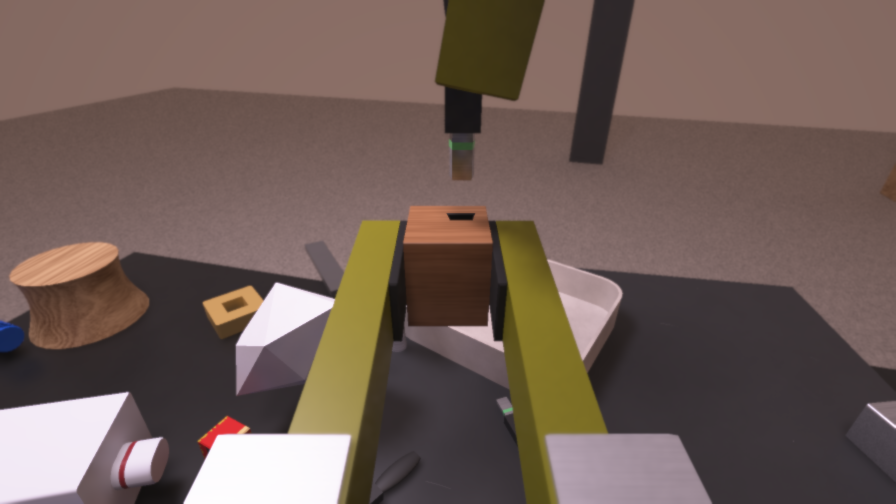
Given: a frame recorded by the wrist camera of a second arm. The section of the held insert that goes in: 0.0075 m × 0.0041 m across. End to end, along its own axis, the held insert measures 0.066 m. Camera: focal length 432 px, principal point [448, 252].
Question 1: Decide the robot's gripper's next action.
It's lined up and straight, so guide it straight in.
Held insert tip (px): [461, 178]
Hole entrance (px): [461, 216]
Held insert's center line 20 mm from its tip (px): [462, 110]
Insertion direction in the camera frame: [0.00, 0.87, 0.49]
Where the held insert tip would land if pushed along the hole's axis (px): [461, 216]
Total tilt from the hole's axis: 0 degrees
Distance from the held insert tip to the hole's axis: 0.0 mm
